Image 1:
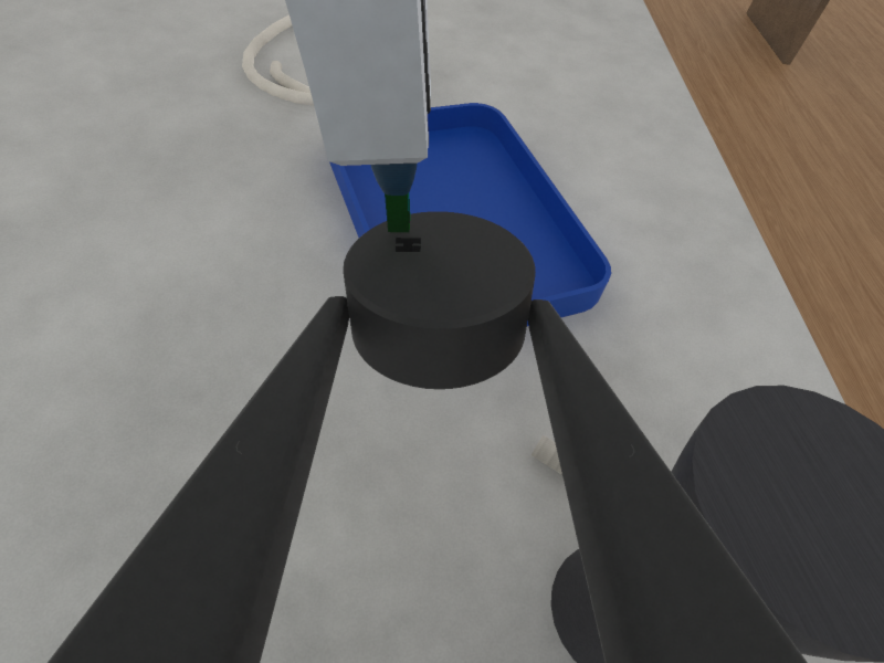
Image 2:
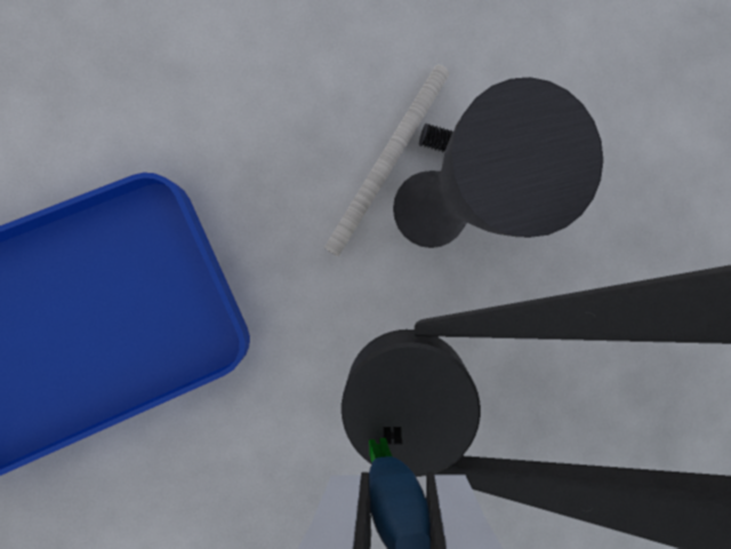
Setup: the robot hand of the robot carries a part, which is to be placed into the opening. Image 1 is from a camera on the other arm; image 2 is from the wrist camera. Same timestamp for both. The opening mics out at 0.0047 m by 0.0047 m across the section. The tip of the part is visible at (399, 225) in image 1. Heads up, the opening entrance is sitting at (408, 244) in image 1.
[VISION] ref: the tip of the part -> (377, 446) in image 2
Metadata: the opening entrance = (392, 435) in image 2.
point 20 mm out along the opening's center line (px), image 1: (404, 143)
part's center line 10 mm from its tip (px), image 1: (396, 184)
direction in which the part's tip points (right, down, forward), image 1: [-0.03, 0.57, 0.82]
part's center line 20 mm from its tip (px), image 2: (394, 494)
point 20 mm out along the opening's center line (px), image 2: (392, 482)
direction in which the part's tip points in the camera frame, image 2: [-0.14, -0.08, 0.99]
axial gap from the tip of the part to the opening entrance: 0.0017 m
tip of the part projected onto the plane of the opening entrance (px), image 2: (377, 442)
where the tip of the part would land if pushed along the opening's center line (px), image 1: (399, 232)
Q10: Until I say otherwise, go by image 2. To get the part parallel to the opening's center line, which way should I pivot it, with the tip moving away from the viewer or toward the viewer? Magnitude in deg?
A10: 1° toward
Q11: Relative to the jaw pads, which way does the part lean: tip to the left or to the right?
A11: left
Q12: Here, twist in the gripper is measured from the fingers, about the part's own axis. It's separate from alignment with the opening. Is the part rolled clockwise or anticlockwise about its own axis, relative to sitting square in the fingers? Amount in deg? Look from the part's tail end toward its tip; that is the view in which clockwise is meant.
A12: 0°
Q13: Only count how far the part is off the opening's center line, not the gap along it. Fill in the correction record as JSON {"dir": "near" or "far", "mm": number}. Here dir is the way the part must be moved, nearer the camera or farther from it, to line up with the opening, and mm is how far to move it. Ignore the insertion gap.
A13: {"dir": "near", "mm": 2.0}
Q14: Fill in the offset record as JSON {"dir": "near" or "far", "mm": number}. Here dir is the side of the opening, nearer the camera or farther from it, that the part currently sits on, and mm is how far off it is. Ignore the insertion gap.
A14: {"dir": "far", "mm": 2.0}
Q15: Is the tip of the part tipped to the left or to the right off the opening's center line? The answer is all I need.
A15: left
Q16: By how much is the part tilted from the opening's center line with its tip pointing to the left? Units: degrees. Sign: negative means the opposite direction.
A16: 12
